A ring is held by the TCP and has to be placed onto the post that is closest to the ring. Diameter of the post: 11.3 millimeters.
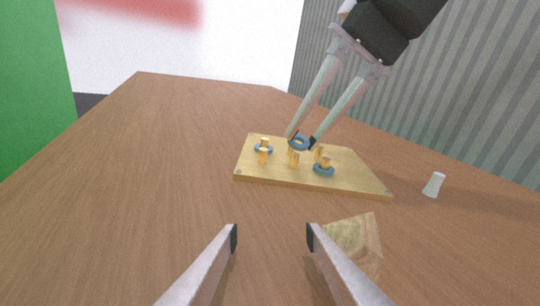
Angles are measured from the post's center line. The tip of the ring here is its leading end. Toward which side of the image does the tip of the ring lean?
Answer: Left
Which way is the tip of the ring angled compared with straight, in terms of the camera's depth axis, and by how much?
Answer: Away from the camera, 18°
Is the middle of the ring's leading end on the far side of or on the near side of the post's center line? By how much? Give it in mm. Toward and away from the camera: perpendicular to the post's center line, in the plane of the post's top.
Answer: Can't tell exactly from this view: probably between 0 mm and 15 mm to the far side. A closer look or another angle would help.
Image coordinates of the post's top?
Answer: (295, 153)
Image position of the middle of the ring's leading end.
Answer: (297, 143)
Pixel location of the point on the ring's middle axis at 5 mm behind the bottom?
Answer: (299, 140)
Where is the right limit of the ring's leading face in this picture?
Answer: (308, 147)
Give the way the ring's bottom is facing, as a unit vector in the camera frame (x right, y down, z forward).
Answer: [-0.24, 0.71, 0.66]
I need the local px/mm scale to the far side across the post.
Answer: 0.3
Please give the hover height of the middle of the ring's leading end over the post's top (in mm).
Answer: 11
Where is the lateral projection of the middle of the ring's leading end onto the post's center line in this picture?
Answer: (297, 145)
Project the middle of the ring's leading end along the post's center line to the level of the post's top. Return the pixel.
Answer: (296, 152)
